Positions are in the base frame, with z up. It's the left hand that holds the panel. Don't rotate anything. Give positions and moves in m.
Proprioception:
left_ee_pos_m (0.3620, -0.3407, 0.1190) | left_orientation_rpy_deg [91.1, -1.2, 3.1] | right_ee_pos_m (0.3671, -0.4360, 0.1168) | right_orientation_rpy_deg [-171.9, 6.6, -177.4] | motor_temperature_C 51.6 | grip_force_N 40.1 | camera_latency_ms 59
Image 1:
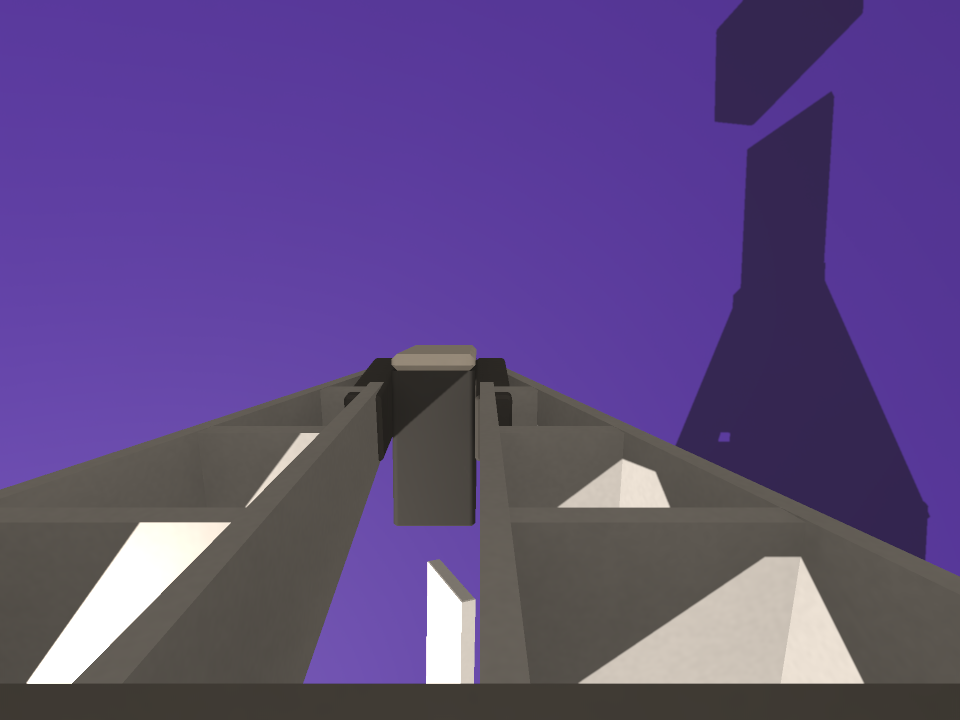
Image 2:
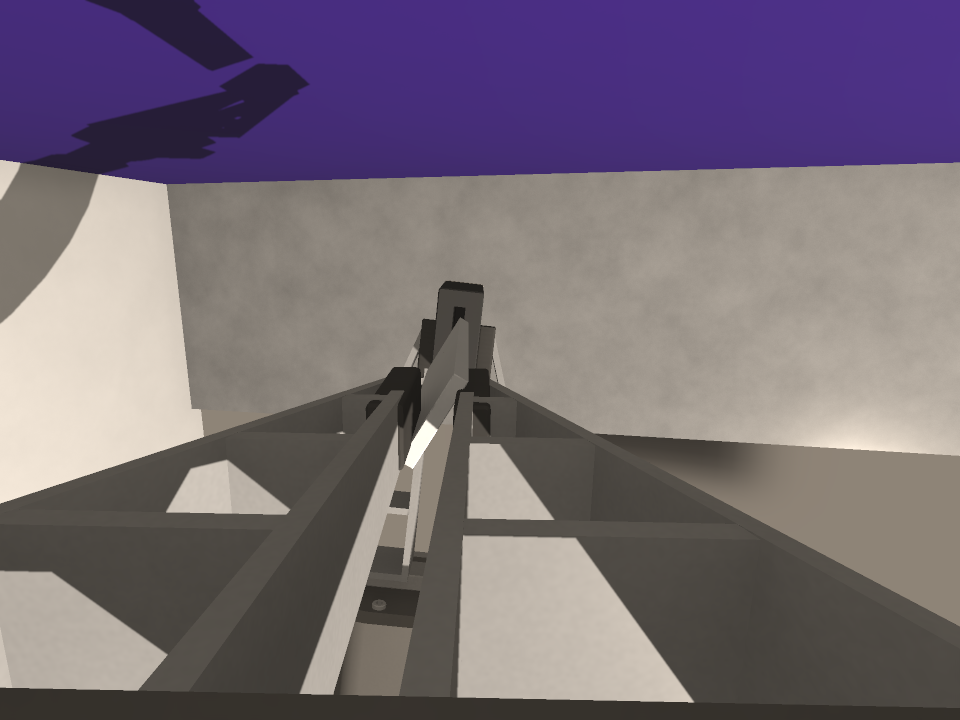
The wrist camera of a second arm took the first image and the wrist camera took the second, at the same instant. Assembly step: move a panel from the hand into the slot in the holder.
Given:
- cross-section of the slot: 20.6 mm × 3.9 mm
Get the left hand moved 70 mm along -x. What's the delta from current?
(-0.0700, 0.0000, 0.0000)
